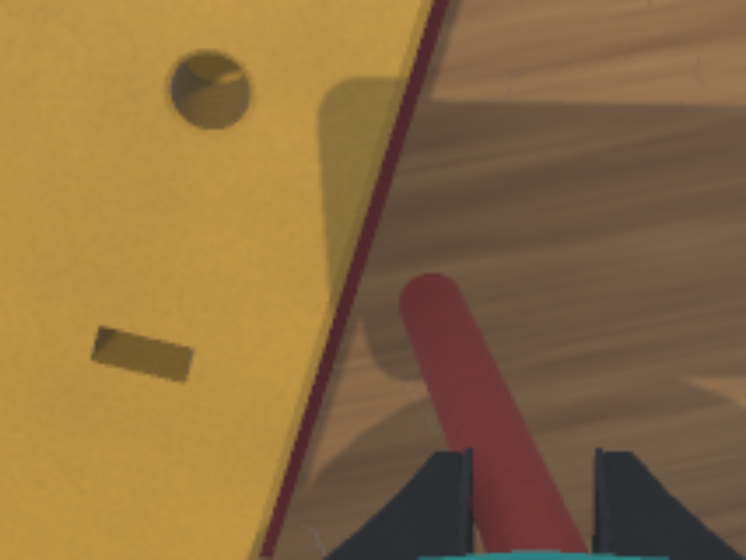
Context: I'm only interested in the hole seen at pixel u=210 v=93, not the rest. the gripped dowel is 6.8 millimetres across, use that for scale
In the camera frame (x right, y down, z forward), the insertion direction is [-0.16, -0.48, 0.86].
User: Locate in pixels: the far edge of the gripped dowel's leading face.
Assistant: [431, 333]

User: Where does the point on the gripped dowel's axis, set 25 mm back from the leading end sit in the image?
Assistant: [468, 393]

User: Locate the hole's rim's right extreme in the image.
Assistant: [250, 93]

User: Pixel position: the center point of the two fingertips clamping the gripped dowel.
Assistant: [533, 503]

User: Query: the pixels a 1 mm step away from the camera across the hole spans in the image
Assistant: 10.2

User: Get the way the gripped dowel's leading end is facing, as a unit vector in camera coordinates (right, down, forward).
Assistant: [-0.23, -0.40, 0.89]

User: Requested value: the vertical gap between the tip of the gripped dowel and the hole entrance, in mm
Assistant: 1

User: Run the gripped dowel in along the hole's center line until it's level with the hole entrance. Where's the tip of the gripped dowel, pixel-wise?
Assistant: [429, 297]

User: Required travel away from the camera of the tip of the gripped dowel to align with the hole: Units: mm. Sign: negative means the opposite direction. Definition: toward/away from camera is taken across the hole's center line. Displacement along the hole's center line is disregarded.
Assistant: -22

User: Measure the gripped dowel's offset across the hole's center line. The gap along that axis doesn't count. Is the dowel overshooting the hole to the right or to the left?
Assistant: right

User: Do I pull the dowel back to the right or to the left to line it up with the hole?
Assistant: left

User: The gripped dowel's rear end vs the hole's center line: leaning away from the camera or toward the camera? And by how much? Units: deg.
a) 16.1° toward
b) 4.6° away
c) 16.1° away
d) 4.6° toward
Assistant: d
